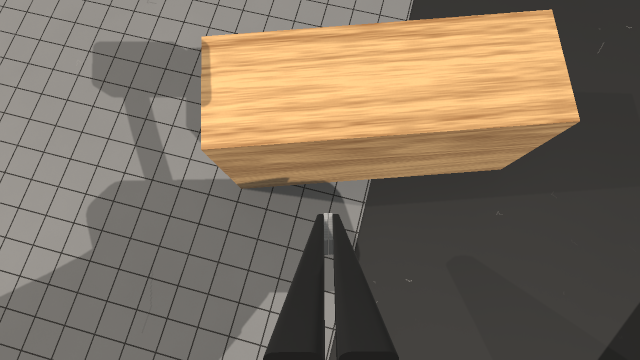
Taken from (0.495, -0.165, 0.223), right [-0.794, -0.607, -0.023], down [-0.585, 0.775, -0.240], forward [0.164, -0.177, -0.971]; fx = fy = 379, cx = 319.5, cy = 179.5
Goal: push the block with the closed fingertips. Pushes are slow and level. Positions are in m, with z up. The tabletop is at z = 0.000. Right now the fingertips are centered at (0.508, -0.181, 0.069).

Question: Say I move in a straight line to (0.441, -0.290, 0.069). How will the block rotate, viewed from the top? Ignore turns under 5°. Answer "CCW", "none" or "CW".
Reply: none
